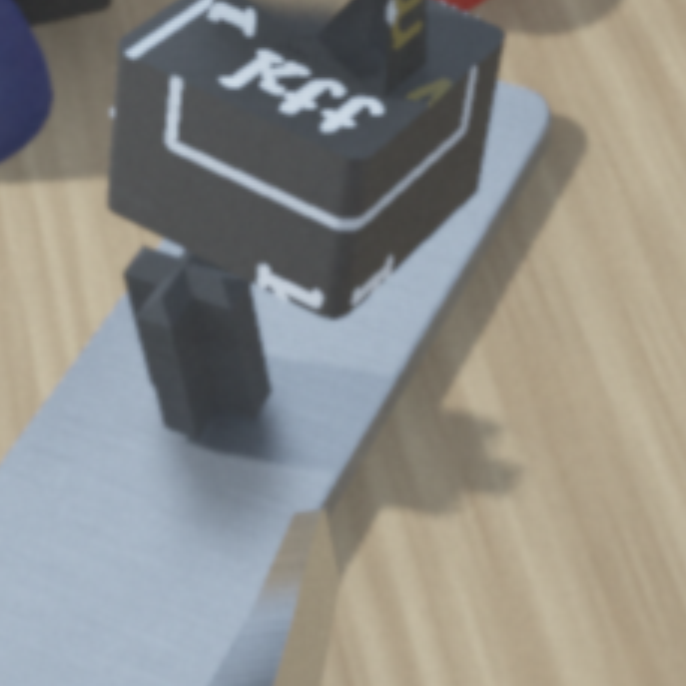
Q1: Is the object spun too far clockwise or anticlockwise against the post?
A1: clockwise
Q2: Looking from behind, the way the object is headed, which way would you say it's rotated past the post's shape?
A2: Clockwise.
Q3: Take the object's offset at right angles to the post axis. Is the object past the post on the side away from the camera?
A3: No
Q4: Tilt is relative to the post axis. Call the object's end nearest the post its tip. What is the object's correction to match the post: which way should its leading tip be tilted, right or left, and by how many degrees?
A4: Right, 13.6 degrees
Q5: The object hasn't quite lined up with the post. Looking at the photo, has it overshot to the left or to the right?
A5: It has overshot to the right.
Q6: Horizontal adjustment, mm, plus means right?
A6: -12.3 mm
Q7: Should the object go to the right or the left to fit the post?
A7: It should go to the left.
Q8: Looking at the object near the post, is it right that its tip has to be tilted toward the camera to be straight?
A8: No
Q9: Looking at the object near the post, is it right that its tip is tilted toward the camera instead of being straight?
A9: Yes
